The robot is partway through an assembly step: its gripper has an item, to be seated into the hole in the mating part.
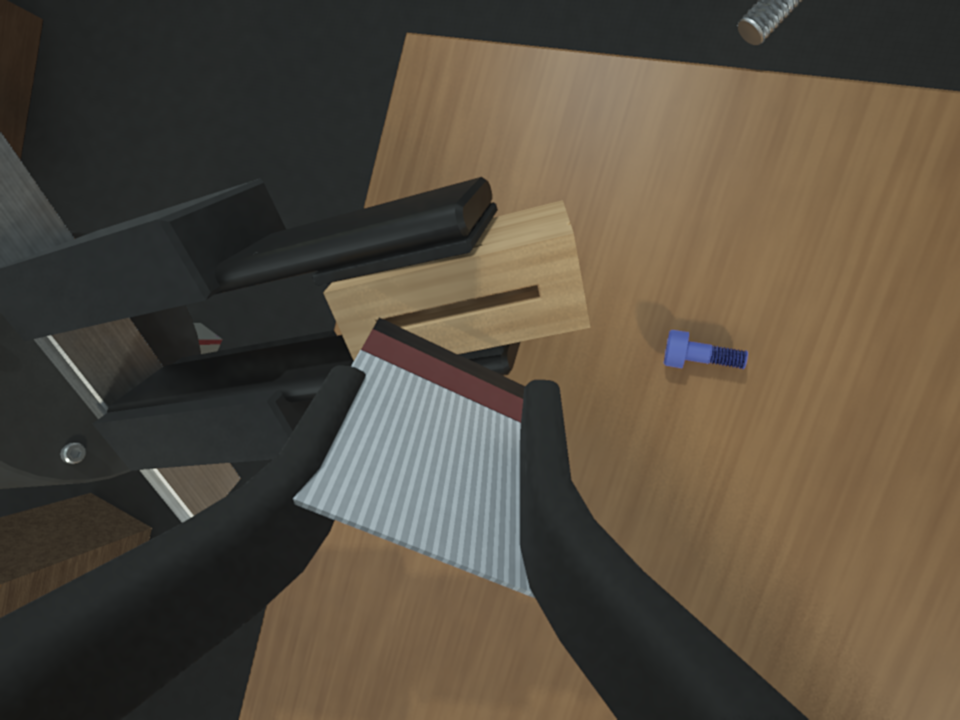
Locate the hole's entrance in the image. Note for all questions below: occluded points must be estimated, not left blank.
(456, 310)
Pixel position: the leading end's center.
(456, 356)
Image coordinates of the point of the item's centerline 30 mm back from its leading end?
(425, 498)
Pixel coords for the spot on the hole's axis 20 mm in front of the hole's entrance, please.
(440, 372)
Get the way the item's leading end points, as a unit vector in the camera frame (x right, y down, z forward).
[0.07, -0.50, 0.86]
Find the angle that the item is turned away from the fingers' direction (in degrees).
0°
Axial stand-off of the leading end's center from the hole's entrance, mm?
9 mm
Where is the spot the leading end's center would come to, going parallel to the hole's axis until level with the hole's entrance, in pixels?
(462, 331)
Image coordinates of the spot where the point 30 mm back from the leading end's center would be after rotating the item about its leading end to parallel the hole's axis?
(425, 498)
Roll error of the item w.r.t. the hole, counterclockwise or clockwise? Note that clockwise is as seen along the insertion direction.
Clockwise
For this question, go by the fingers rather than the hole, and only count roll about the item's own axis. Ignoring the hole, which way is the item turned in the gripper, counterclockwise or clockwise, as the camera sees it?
It's turned clockwise in the gripper.
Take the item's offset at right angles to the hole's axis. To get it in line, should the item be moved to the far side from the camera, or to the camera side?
To the camera side, 4 mm.
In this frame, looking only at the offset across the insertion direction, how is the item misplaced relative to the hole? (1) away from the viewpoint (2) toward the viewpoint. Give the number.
1
